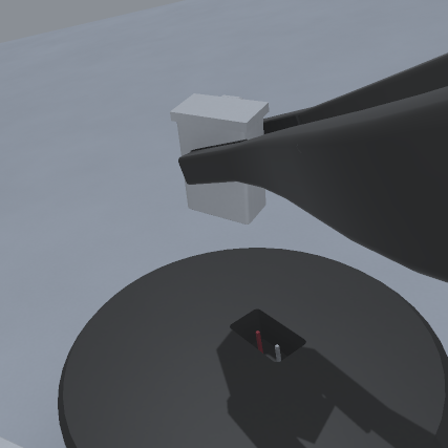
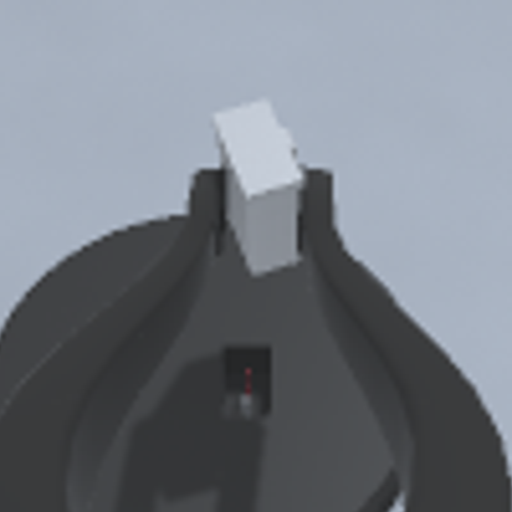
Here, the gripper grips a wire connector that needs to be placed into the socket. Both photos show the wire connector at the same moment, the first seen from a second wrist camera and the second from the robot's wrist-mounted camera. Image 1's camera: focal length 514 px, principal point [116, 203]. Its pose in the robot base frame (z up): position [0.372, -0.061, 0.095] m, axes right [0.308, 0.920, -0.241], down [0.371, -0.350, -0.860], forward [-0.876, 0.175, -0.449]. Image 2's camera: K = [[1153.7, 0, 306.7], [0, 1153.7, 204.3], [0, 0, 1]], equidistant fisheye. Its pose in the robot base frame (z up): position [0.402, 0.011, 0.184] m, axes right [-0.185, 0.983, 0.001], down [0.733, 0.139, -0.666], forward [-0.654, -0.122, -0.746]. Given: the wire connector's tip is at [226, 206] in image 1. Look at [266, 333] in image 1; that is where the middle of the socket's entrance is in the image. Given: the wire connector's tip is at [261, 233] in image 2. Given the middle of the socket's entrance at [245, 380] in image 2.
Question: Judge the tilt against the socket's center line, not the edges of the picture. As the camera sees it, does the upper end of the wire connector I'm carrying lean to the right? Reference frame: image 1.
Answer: Yes
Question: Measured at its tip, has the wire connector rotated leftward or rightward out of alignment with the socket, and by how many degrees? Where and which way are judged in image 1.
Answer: Leftward, 4°
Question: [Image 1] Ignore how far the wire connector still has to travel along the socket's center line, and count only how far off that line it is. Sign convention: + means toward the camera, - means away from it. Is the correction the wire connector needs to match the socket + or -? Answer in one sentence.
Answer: The correction is +.
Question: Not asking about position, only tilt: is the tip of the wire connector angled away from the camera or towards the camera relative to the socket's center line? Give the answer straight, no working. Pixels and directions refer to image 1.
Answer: away
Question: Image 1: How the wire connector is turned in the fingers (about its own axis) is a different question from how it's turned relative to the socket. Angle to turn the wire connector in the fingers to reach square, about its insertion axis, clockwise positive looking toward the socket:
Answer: +21°
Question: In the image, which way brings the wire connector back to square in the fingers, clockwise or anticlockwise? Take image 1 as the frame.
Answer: clockwise
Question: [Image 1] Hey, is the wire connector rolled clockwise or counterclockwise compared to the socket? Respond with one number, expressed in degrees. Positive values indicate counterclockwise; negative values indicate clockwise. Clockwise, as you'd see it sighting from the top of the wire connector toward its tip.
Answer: 21
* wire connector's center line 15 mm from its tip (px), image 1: [221, 146]
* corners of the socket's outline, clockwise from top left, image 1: [227, 326], [257, 307], [308, 341], [276, 363]
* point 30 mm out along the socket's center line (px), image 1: [249, 218]
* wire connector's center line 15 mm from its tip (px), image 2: [258, 180]
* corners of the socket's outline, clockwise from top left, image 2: [222, 344], [271, 345], [270, 417], [218, 417]
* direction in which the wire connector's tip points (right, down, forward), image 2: [0.00, 0.57, 0.82]
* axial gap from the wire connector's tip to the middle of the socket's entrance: 27.0 mm
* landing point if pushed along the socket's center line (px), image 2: [266, 327]
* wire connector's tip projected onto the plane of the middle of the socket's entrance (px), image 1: [242, 302]
